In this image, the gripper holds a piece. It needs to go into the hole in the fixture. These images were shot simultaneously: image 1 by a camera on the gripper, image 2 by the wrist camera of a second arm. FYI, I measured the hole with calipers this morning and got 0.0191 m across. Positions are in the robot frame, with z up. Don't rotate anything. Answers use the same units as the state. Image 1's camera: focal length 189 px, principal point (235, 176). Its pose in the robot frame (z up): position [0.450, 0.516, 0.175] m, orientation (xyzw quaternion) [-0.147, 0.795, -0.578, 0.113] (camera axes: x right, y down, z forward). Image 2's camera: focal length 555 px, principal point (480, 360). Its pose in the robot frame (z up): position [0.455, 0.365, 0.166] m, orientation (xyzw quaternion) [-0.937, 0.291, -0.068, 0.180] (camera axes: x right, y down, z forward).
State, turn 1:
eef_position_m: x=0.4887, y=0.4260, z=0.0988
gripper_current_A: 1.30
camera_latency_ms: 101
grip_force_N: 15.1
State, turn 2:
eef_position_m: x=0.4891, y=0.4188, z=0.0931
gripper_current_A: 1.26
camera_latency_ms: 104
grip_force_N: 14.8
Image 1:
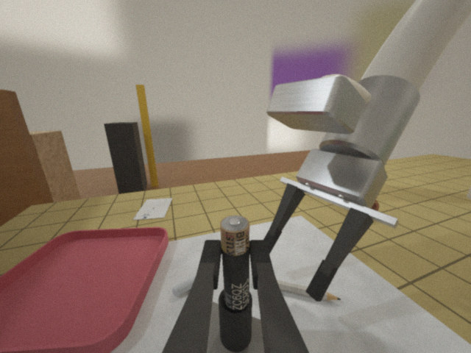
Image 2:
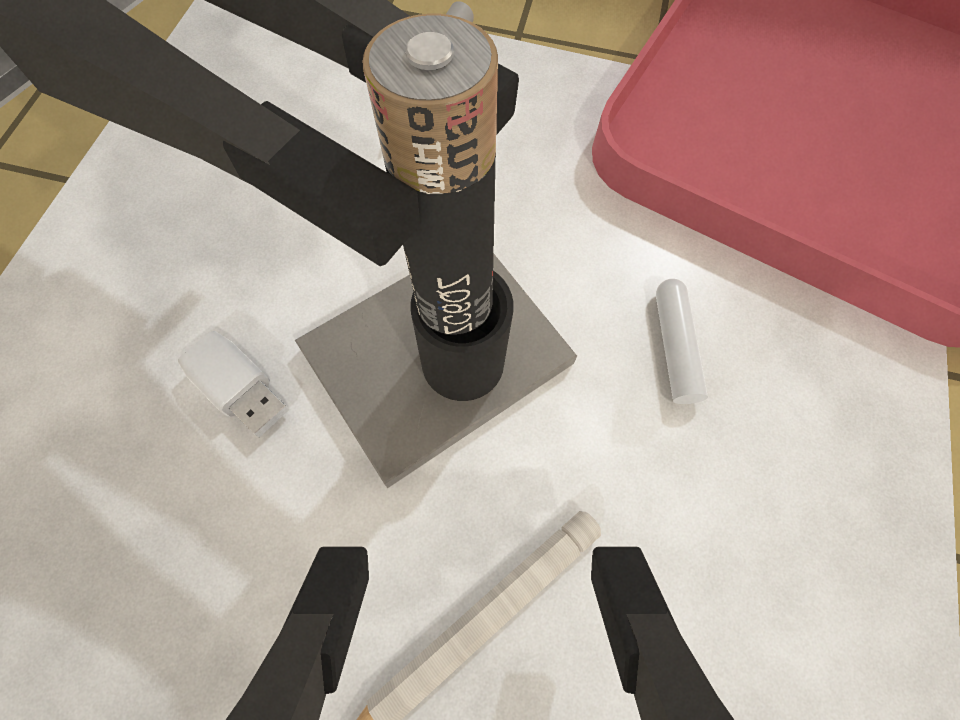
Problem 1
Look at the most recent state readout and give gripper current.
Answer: 1.26 A
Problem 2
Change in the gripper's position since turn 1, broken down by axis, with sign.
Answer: x=0.0004, y=-0.0072, z=-0.0057
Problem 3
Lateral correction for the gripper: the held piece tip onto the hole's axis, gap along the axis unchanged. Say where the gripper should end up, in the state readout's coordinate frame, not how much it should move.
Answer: x=0.4908, y=0.4180, z=0.0931
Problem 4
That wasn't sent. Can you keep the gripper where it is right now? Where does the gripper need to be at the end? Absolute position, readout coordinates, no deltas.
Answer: x=0.4891, y=0.4188, z=0.0931
